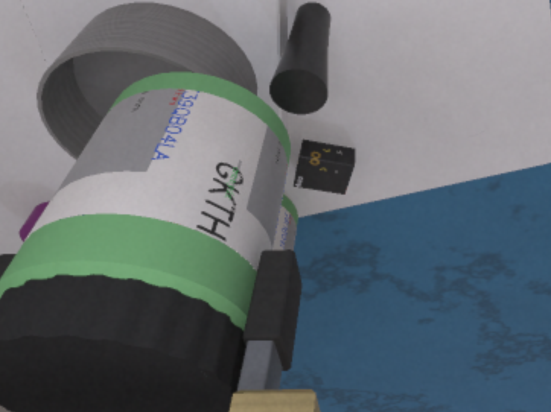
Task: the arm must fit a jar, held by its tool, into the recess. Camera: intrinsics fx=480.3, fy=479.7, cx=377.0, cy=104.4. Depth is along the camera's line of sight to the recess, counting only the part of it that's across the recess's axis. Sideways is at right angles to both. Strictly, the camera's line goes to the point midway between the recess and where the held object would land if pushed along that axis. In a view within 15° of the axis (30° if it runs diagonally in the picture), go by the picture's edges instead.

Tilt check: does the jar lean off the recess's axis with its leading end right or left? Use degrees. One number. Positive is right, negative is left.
0.0
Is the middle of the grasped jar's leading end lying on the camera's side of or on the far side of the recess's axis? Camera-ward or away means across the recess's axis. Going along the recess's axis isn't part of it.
camera's side
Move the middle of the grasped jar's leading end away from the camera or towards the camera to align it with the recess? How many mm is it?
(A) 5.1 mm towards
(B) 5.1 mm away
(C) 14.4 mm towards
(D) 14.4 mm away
D
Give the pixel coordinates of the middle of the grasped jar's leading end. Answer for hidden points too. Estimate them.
(204, 138)
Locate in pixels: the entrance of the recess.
(143, 128)
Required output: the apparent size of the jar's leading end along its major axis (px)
170 px
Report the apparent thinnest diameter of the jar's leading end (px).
111 px
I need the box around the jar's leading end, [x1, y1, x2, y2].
[119, 73, 285, 190]
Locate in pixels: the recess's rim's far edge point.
(122, 181)
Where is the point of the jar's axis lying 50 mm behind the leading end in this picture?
(153, 270)
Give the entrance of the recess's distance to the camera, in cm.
19.1 cm
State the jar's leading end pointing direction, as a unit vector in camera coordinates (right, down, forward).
[0.00, -0.65, 0.76]
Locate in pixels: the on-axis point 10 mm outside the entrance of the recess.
(133, 148)
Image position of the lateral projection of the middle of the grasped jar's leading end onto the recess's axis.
(136, 142)
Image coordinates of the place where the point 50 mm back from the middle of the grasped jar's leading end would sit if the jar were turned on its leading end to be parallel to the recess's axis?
(153, 270)
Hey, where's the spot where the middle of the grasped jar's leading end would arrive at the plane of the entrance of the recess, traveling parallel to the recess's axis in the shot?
(210, 124)
